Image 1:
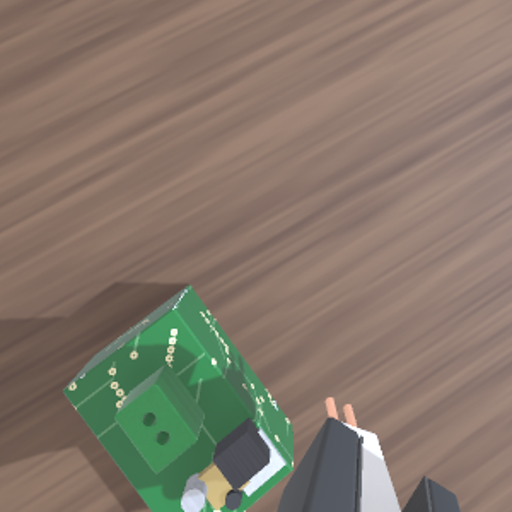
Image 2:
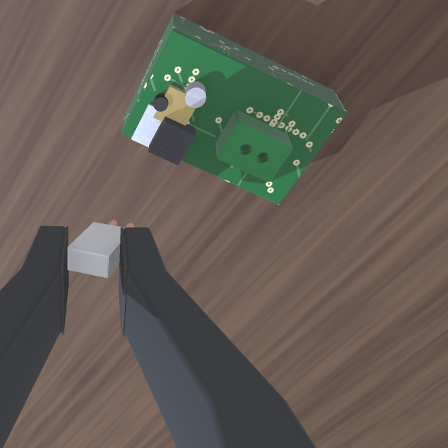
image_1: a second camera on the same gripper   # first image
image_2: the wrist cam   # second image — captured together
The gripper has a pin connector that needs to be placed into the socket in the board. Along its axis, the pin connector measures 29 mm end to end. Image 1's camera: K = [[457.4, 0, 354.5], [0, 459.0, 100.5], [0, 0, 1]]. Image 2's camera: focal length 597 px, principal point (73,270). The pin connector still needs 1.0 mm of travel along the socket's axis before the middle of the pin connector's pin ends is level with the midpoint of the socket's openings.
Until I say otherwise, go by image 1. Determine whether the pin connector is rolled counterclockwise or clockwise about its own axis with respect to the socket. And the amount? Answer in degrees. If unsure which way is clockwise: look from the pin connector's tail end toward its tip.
Counterclockwise, 23°

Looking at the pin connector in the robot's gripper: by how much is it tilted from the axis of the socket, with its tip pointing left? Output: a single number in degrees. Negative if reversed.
9

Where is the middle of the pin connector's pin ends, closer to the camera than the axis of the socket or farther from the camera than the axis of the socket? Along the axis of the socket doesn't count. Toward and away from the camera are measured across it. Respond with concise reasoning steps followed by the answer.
Image 1: tip at (338,404), socket at (155,429)
Image 2: tip at (122,224), socket at (254,154)
Let g be the gap along the axis, d the offset away from image 1's camera, and s the offset to the right in image 1
s ≈ 39.7 mm
In image 1 it looks -15.7 mm out along the axis: 0.54 g + 0.81 d - 0.24 s = -15.7
In image 2 it looks 9.8 mm out along the axis: 0.42 g - 0.9 d + 0.04 s = 9.8
Solving: g = 1.3 mm, d = -8.5 mm
Answer: Closer

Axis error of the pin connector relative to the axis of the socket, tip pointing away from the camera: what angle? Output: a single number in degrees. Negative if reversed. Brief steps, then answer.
Tip at (338,404)
20 mm back along its center line: (360,490)
If it were straight, that would be at (349,466)
The difference has a component of 27.5 px farther from the camera
At about 5.7 px/mm, that's 27.5 / 5.7 = 4.8 mm
Its tail end leans asin(4.8 / 20) = 14° that way, so its tip points closer to the camera
Answer: -14

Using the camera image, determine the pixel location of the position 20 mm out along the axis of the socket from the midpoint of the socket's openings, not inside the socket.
(122,501)

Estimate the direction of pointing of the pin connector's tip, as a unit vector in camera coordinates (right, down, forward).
[-0.25, -0.19, 0.95]

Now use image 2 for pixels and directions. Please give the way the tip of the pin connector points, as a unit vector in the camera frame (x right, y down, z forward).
[0.38, -0.40, 0.84]

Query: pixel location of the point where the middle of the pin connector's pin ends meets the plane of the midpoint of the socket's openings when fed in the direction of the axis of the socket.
(122,223)

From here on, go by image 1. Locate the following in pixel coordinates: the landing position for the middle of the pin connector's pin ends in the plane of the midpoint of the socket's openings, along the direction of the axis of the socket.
(338,401)

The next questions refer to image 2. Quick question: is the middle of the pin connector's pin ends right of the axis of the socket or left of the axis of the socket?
Left

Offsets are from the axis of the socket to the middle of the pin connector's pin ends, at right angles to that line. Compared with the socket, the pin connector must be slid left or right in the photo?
Right
